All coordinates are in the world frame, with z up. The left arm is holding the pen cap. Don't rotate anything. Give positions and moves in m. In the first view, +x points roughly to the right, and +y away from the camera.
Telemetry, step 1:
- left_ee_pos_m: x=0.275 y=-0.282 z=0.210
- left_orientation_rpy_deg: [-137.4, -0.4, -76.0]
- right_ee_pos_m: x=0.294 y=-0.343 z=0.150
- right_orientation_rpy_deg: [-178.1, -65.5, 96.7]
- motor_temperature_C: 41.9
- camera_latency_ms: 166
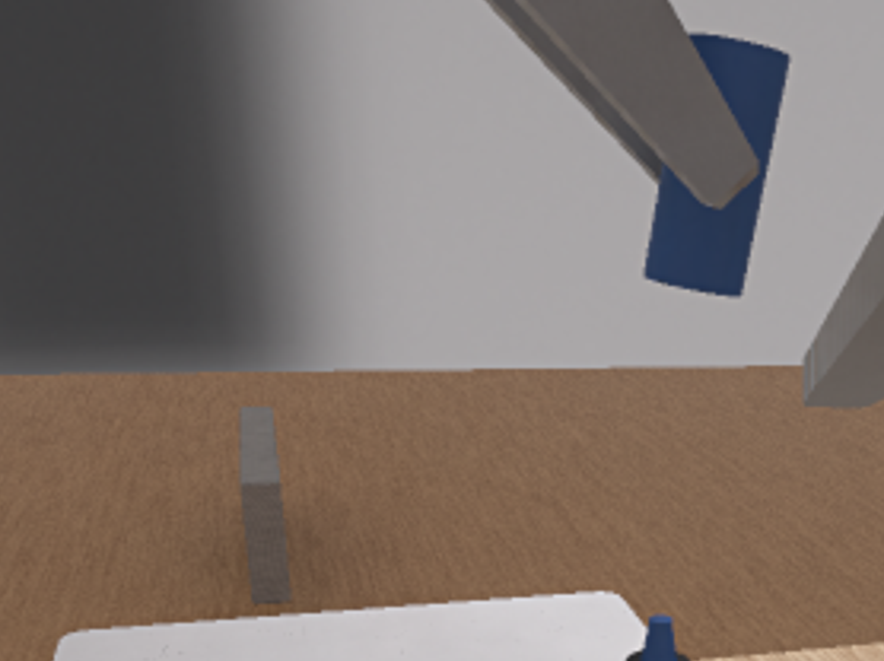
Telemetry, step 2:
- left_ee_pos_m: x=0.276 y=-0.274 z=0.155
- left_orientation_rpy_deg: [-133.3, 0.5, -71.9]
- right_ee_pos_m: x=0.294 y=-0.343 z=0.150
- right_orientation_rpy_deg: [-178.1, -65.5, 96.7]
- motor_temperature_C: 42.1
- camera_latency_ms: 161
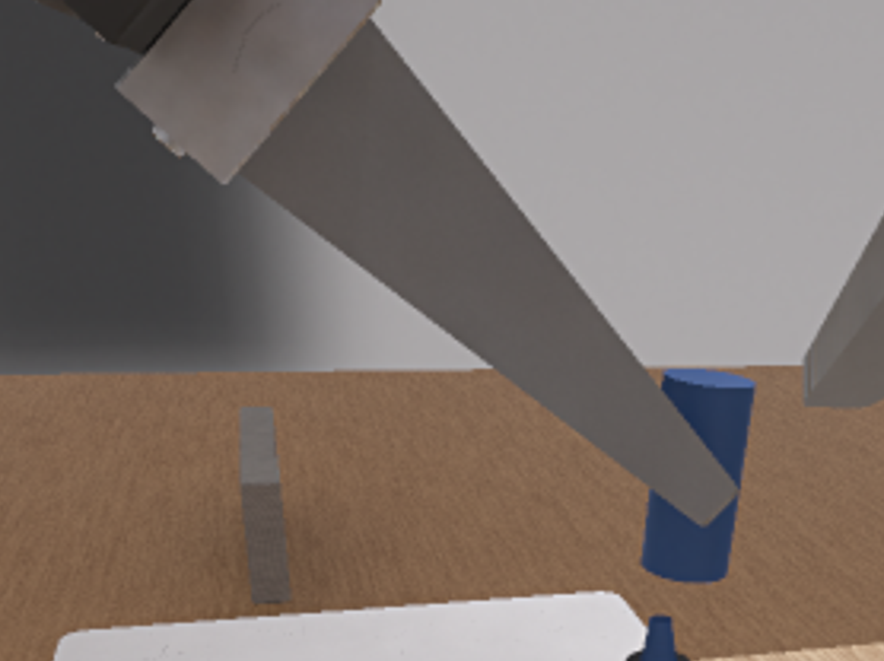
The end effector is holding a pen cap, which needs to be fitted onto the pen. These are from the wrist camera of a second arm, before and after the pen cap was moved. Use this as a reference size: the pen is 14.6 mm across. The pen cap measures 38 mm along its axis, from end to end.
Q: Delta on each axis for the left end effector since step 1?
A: x=0.001 y=0.008 z=-0.055
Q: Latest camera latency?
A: 161 ms
